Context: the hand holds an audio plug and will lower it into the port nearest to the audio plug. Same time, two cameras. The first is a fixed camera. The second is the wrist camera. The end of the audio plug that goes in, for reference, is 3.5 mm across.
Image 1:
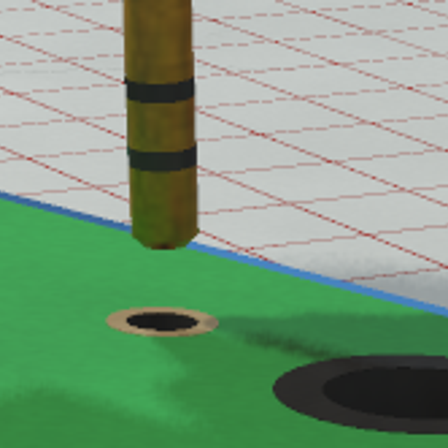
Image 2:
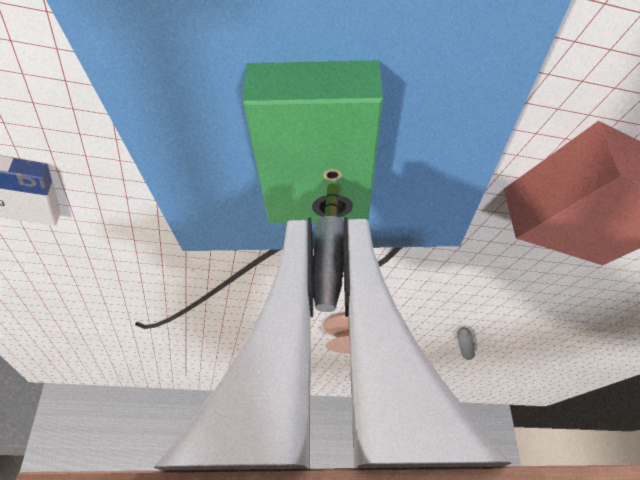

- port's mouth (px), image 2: [332, 174]
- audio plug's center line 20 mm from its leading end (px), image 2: [329, 241]
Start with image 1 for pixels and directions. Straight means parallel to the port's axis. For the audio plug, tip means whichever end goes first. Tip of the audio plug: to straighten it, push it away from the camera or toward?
Toward
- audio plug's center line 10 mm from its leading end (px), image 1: [158, 49]
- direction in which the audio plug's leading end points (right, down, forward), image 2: [0.06, -0.86, 0.50]
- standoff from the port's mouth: 4 mm
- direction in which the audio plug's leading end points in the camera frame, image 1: [0.01, 0.91, 0.41]
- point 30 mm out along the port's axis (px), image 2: [334, 259]
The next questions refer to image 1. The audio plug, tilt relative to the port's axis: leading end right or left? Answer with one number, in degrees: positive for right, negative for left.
3
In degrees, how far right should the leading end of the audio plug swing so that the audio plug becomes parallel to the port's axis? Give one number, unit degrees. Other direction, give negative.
-3
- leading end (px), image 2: [332, 185]
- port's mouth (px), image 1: [162, 322]
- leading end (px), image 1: [165, 243]
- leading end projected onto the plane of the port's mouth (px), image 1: [163, 322]
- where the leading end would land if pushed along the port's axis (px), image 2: [332, 175]
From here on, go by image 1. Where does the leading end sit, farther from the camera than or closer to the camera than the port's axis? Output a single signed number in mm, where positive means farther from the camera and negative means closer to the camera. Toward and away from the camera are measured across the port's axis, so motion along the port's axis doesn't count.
0
